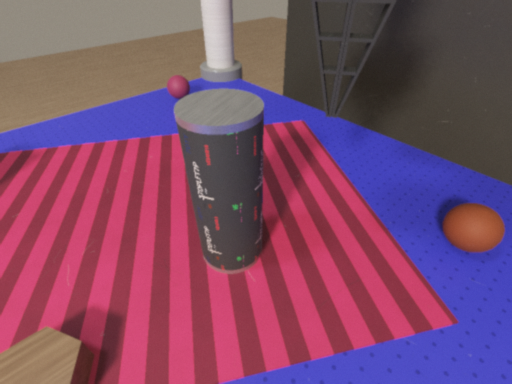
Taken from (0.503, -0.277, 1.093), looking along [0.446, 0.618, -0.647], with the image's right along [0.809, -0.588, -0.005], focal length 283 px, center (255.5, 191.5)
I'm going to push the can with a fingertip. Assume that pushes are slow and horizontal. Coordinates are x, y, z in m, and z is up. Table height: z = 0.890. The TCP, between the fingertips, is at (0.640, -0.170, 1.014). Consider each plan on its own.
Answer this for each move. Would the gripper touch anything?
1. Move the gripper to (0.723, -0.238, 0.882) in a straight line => Yes
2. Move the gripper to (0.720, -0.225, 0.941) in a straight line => No
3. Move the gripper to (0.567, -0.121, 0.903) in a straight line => Yes
